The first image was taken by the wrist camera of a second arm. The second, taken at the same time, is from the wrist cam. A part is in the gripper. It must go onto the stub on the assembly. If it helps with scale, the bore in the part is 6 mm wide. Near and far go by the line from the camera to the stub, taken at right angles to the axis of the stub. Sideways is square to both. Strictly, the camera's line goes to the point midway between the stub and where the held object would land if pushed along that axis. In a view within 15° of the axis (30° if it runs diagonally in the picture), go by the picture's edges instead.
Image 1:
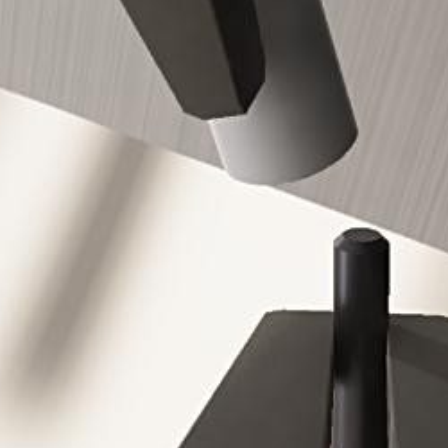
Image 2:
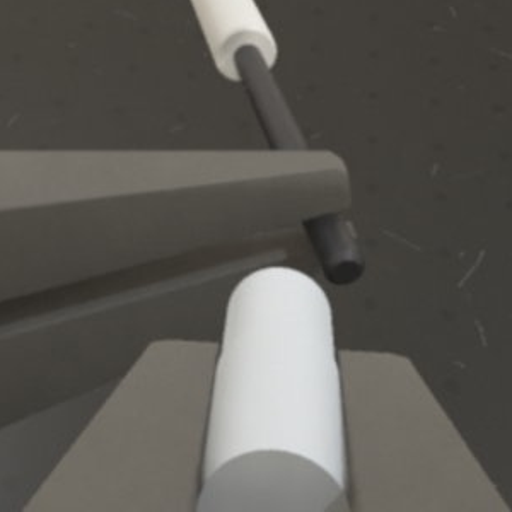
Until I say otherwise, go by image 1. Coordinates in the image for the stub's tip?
[361, 233]
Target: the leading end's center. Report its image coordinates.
[291, 149]
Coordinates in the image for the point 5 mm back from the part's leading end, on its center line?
[275, 97]
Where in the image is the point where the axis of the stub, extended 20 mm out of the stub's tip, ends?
[364, 28]
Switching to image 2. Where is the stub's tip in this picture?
[346, 272]
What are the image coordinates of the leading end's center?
[278, 315]
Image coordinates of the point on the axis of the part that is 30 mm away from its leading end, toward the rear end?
[274, 482]
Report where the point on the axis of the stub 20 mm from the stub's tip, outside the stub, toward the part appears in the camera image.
[398, 385]
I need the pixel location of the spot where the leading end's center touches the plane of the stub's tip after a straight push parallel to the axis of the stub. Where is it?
[258, 254]
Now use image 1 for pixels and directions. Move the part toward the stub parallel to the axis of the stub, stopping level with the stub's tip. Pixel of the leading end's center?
[291, 278]
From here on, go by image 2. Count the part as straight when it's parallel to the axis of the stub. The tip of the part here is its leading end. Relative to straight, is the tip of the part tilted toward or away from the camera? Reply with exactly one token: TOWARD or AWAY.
AWAY
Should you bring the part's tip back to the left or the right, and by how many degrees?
The left, 8.5°
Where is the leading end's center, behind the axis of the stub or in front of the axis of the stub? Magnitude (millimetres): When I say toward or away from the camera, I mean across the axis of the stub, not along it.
In front, 8 mm
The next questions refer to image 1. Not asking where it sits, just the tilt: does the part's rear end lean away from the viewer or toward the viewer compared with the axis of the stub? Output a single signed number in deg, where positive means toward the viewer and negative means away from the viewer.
+11.2
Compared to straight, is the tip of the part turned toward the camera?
No
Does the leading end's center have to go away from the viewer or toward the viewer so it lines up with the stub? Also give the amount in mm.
Away, 11 mm
